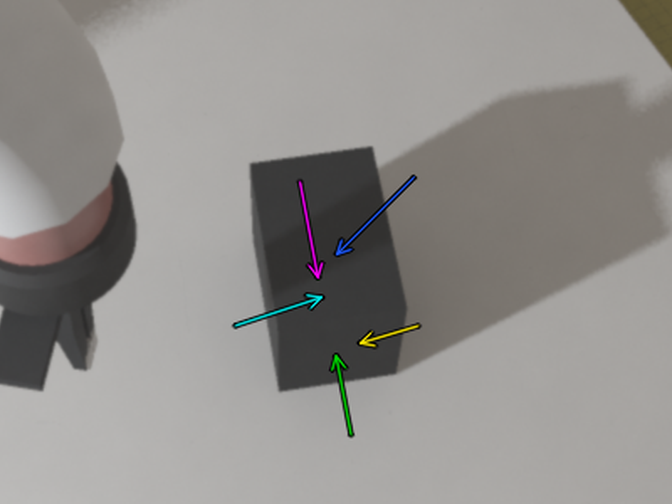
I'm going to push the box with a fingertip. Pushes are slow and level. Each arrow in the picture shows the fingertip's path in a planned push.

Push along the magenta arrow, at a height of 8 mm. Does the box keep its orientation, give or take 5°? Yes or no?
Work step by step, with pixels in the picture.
The push goes from [299, 181] to [317, 277].
In the picture, it goes mostly down.
The center of mass is at [324, 271]. Projected to the push's height, it's at [323, 299].
The push's line passes through the center of mass.
Pushing down, through the center of mass, slides it with almost no turn.
Answer: Yes
